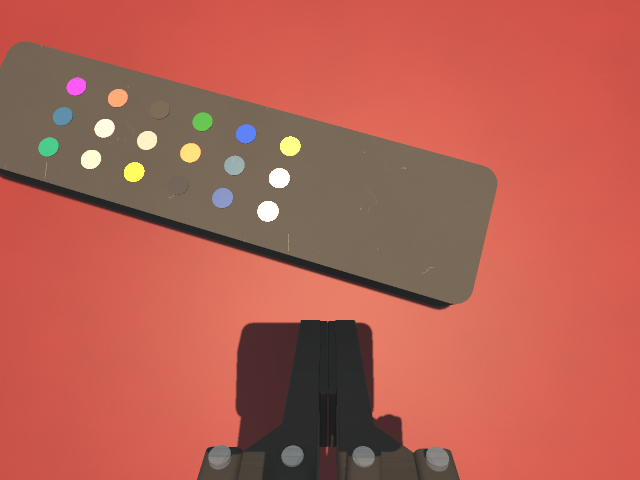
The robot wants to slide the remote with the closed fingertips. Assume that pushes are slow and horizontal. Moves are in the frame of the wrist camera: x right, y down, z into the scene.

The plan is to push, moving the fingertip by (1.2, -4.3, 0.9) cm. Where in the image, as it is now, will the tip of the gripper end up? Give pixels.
(362, 214)

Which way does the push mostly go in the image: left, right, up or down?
up

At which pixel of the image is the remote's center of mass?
(230, 172)

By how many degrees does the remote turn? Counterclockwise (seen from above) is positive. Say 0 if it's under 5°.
16

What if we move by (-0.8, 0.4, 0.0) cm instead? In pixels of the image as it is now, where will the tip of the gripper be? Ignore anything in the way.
(303, 356)

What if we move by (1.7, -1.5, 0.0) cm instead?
(379, 301)
